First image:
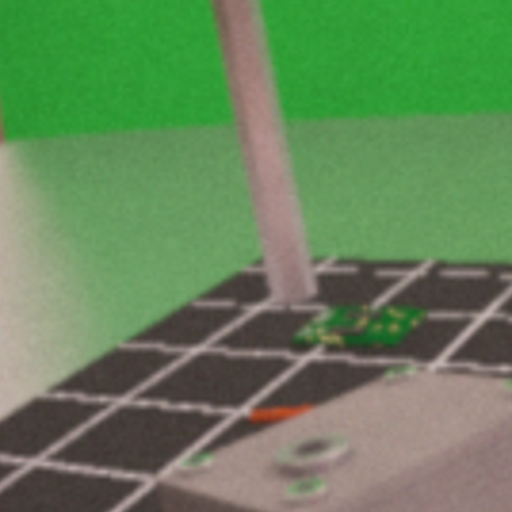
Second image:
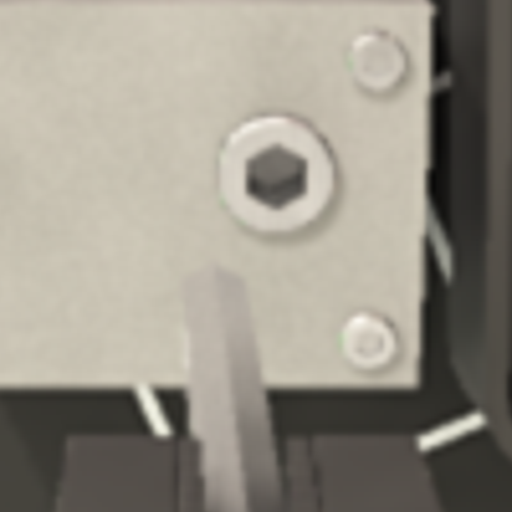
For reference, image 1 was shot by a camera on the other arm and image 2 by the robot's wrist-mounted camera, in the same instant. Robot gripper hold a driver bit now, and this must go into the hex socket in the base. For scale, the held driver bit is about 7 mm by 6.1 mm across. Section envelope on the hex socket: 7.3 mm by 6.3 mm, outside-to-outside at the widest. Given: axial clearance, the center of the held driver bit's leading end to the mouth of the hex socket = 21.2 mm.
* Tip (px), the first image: (295, 299)
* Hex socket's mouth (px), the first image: (310, 448)
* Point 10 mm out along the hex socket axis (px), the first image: (295, 385)
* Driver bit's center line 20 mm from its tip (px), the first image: (269, 172)
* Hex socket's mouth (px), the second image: (276, 177)
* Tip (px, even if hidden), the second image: (212, 296)
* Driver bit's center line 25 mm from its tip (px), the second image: (224, 385)
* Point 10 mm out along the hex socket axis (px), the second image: (282, 206)
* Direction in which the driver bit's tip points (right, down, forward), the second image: [0.04, -0.38, 0.92]
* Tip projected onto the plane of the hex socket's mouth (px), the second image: (205, 227)
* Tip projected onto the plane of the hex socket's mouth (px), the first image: (326, 427)

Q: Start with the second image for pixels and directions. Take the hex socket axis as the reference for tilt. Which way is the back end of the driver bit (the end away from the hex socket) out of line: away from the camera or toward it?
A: Toward it

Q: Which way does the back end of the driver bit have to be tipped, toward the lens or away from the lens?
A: Away from the lens

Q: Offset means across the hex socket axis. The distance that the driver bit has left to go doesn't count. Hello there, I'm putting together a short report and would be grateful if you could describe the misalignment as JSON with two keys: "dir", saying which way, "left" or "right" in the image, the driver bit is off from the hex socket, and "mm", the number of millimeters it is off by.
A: {"dir": "left", "mm": 8}

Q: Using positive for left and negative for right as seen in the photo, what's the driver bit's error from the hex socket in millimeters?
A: +8 mm

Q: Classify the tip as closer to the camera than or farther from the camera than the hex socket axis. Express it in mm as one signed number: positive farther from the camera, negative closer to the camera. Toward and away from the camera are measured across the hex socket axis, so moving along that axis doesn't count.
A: 4
